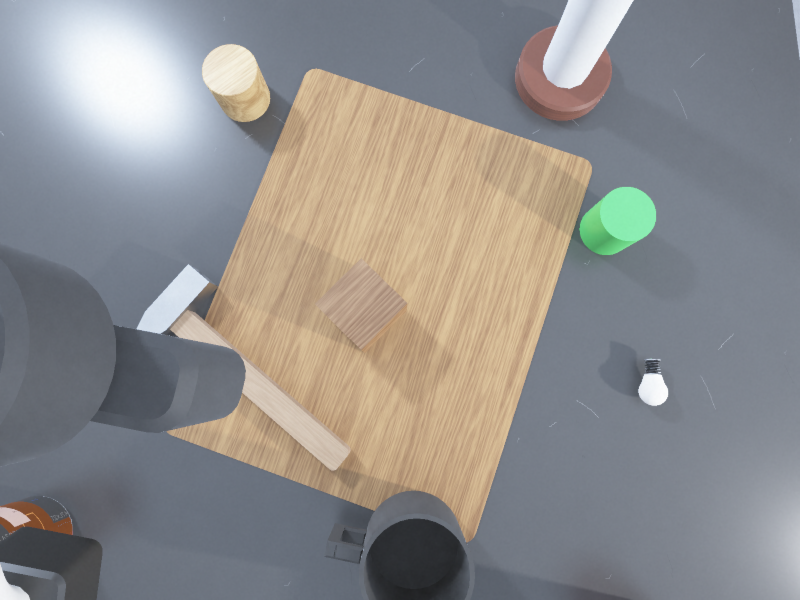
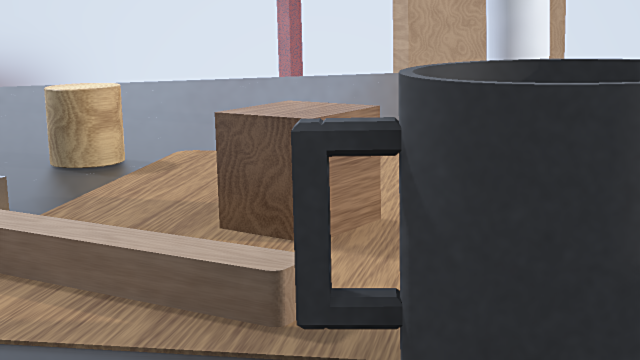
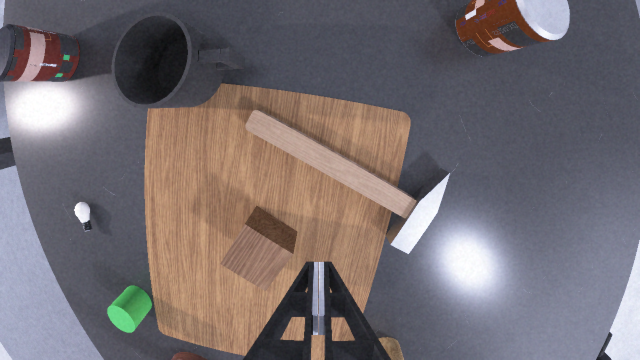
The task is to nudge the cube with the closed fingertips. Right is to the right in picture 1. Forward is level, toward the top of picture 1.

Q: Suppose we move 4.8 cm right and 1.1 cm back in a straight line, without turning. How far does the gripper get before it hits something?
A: All the way
